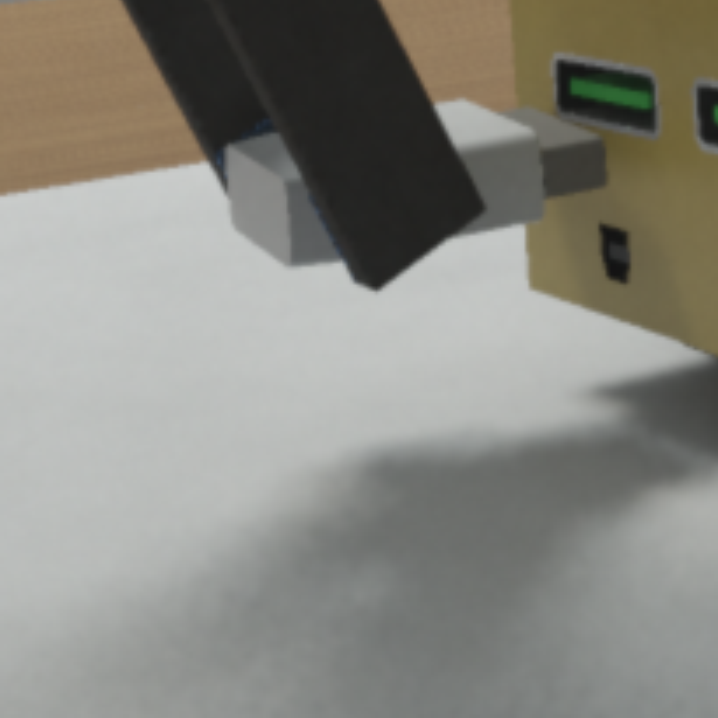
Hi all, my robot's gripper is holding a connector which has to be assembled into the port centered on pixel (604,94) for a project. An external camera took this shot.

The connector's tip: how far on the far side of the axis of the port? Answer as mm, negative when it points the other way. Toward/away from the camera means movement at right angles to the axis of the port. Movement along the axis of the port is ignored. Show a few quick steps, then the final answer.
Tip at (566, 145), port at (604, 94)
Gap along the axis ≈ 2.9 mm
Pushed straight in, it lands at (584, 142)
Its miss has a component of 27.6 px to the far side
Scale that way ≈ 3.21 px/mm
Offset = 27.6 / 3.21 = 8.6 mm
Answer: 8.6
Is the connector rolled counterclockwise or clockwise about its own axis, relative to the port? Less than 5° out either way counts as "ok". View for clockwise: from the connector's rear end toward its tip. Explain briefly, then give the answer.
Across its tip, its midline runs from (564, 120) to (568, 170)
Matched to the port, that would run from (564, 120) to (569, 170)
So it's rolled about 2° clockwise
Answer: ok
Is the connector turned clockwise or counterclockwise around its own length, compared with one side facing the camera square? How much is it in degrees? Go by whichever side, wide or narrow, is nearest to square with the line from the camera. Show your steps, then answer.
Across its tip, its midline runs from (564, 120) to (568, 170)
Square to the camera, that would run from (562, 120) to (571, 170)
So it's rolled about 14° clockwise
Answer: Clockwise, 14°
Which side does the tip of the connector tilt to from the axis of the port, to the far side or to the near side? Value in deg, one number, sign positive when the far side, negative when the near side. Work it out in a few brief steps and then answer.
If it were straight, the connector would be seen about 63° from end-on
It's seen about 68° from end-on
Its rear end leans 68 - 63 = 5° to the far side, so its tip points to the near side
Answer: -5
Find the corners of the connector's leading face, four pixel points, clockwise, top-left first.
(527, 105), (604, 136), (609, 188), (531, 153)
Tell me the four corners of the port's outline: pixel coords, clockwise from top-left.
(554, 58), (654, 76), (658, 133), (558, 111)
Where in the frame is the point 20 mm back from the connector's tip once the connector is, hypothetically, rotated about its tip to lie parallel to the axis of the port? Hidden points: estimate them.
(444, 167)
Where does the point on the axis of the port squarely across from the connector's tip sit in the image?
(587, 97)
